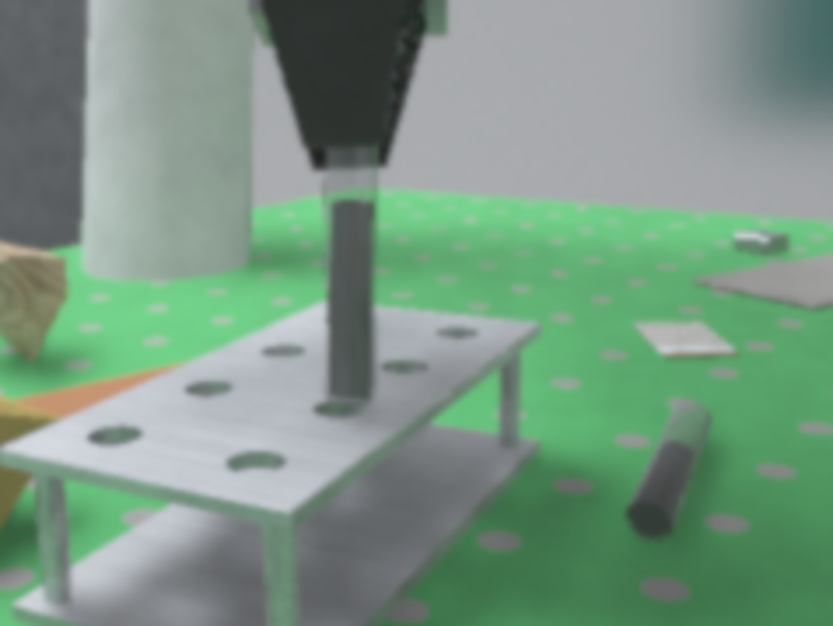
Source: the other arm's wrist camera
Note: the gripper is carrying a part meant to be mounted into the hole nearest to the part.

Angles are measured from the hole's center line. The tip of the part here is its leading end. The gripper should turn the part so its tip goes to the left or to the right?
So the tip goes to the right.

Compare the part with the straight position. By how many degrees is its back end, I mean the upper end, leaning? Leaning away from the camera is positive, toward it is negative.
+15°

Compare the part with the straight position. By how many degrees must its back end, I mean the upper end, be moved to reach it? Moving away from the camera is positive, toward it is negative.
-15°

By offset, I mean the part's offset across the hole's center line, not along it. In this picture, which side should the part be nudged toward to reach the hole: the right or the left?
It should be nudged toward the left.
